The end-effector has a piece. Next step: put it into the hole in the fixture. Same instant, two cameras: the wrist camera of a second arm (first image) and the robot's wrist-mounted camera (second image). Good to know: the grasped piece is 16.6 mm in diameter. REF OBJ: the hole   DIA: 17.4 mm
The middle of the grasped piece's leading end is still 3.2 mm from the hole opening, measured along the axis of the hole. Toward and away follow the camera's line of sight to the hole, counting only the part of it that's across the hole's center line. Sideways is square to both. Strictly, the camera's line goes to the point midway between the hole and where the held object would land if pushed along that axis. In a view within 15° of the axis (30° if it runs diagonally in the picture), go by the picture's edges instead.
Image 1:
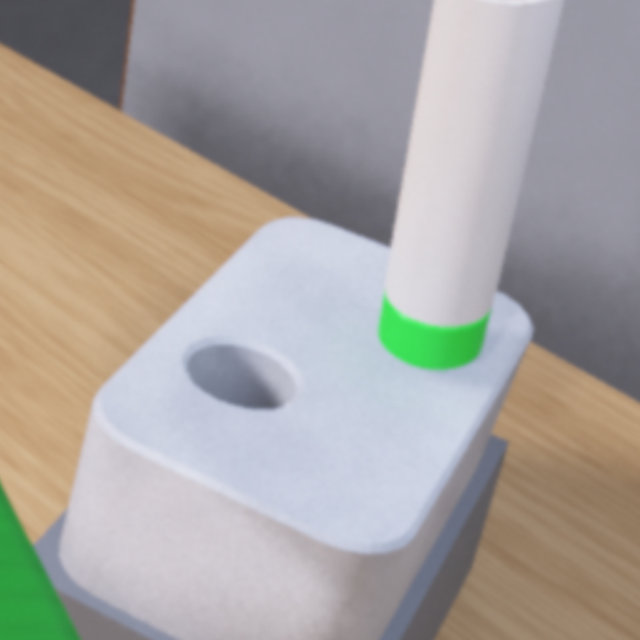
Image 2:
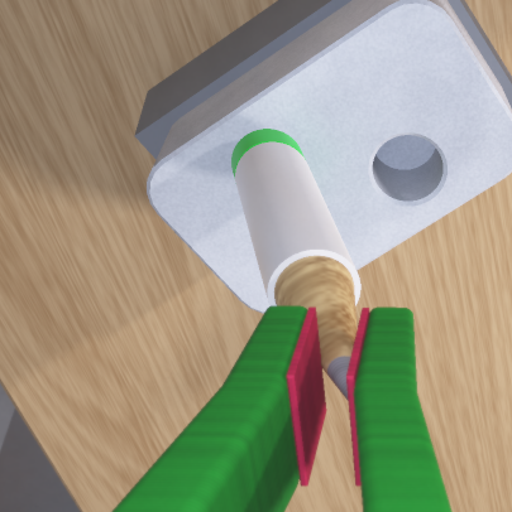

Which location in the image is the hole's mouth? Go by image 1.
(242, 371)

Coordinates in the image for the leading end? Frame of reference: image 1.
(429, 340)

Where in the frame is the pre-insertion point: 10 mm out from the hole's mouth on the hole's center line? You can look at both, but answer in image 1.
(258, 320)

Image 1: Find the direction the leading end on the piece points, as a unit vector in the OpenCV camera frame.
[0.06, 0.78, 0.63]

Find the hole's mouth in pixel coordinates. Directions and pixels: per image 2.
(408, 170)

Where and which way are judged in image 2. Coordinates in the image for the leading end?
(267, 161)

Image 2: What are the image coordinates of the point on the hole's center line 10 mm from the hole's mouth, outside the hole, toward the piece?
(410, 186)

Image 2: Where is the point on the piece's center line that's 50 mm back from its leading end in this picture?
(300, 252)

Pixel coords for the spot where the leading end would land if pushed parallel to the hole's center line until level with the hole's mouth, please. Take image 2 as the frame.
(268, 156)

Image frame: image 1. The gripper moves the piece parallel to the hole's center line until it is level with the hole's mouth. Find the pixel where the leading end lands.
(423, 356)

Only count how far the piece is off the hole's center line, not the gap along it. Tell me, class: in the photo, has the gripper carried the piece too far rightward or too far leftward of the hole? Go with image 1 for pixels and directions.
It has carried it too far rightward.

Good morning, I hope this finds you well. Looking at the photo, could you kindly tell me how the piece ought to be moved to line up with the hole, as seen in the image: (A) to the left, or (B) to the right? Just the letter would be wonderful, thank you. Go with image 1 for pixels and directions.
A

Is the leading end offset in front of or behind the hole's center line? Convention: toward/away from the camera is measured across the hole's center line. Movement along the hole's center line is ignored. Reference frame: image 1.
Behind

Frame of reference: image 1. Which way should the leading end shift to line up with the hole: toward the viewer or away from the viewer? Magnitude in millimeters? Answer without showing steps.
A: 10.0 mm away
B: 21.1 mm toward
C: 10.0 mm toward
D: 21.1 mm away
B

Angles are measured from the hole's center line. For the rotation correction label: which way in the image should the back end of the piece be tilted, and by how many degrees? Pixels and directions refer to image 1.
Right, 7°

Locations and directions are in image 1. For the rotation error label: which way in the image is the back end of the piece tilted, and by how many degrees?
Left, 7°

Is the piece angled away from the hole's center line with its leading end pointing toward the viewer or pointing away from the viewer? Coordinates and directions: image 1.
Away
